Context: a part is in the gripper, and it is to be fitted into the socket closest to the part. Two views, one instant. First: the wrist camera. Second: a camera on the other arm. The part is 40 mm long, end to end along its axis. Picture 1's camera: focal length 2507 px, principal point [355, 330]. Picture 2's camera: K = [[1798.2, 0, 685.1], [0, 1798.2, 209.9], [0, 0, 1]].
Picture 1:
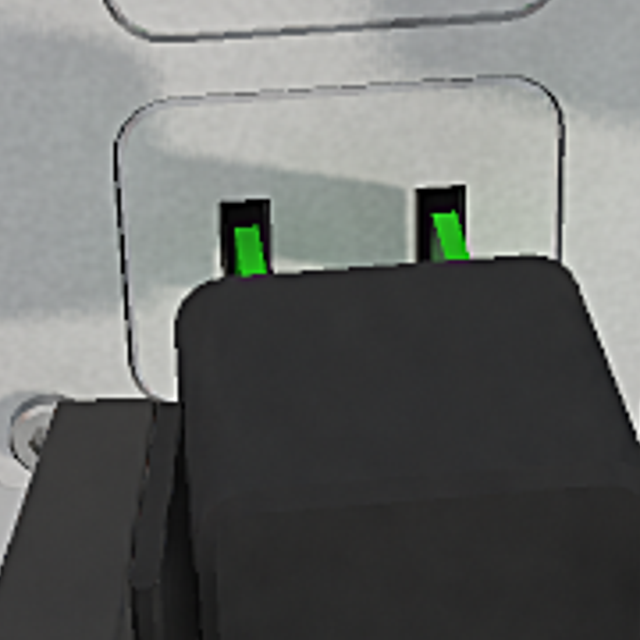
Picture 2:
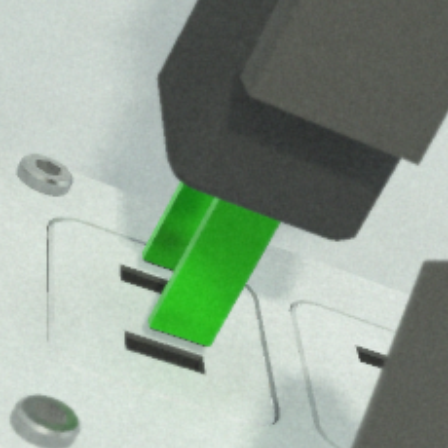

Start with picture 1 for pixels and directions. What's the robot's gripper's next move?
It's lined up and straight, so guide it straight in.

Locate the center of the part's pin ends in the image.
[345, 260]

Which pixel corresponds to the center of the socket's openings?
[343, 248]

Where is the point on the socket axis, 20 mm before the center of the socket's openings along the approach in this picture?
[380, 411]

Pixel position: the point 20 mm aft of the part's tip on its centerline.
[384, 426]

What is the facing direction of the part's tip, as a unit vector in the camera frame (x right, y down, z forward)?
[-0.11, -0.50, 0.86]

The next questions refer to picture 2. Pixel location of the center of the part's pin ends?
[173, 301]

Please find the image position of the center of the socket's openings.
[161, 317]

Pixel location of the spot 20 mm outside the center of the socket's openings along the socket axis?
[251, 154]

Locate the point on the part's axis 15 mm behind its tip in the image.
[241, 179]

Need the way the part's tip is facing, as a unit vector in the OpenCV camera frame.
[-0.52, 0.81, 0.29]

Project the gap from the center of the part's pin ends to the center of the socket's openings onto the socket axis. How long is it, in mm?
2.1 mm

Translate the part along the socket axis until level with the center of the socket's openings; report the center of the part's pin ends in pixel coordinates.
[164, 318]

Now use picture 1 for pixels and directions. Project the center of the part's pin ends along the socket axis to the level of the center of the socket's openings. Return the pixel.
[342, 244]

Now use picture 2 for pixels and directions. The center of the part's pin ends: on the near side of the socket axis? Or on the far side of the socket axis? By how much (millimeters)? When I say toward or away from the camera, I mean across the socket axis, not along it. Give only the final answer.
far side, 0.2 mm
